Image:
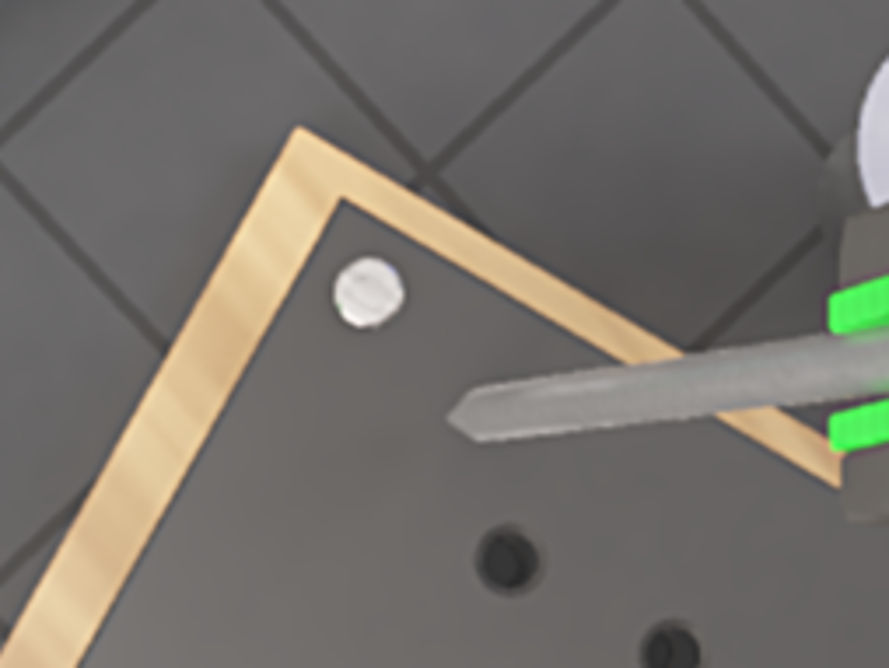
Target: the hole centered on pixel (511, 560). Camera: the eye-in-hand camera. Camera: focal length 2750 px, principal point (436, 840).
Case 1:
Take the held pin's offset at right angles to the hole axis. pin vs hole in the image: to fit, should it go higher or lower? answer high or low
low
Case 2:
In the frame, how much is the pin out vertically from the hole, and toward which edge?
11 mm, toward the top edge
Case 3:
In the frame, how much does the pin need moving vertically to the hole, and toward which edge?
11 mm, toward the bottom edge
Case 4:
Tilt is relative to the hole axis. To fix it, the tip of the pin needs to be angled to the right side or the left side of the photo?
It needs to be angled to the right side.
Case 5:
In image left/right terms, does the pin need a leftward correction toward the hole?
No
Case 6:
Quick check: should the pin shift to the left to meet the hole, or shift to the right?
It should shift to the right.
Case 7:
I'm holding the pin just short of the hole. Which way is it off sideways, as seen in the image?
Left.
